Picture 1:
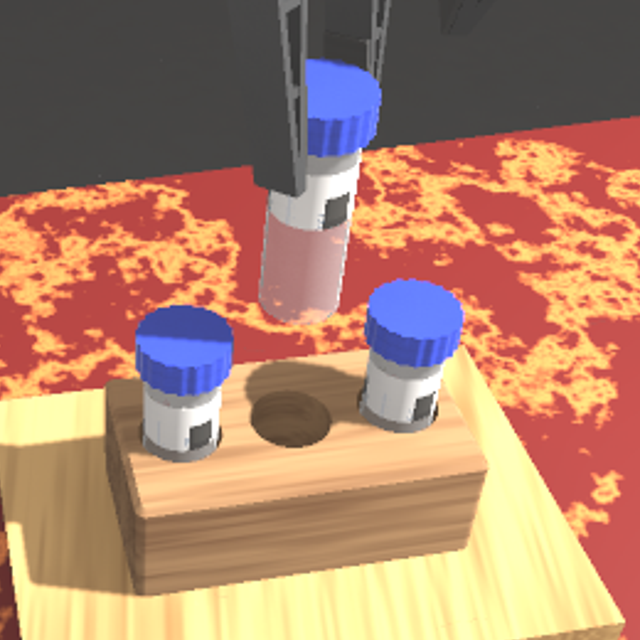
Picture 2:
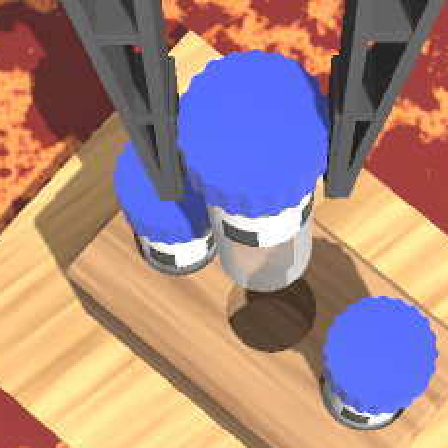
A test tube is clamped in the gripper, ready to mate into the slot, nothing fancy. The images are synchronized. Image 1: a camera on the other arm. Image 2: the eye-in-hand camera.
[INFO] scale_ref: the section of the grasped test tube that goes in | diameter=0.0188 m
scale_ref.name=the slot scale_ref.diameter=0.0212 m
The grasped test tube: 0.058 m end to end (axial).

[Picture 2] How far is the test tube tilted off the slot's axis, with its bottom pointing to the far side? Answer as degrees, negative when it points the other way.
+2

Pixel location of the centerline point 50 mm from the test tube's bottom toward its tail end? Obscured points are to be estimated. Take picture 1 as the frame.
x=320, y=120

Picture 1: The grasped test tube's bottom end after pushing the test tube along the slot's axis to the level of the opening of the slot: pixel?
x=284, y=421

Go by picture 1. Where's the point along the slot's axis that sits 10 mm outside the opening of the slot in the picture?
x=294, y=390

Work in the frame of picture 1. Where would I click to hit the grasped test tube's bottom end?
x=298, y=300

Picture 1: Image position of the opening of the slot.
x=290, y=418

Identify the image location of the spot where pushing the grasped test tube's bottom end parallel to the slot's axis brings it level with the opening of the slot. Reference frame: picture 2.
x=262, y=306

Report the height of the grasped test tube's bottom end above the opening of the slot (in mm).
39.7 mm

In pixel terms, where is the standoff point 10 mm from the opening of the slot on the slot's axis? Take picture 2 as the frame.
x=271, y=295

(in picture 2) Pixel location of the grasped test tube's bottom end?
x=264, y=247

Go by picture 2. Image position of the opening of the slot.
x=271, y=308

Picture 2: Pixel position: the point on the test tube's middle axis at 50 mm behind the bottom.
x=255, y=144

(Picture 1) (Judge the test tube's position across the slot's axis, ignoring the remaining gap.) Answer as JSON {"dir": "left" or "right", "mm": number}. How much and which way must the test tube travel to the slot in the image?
{"dir": "right", "mm": 1.5}
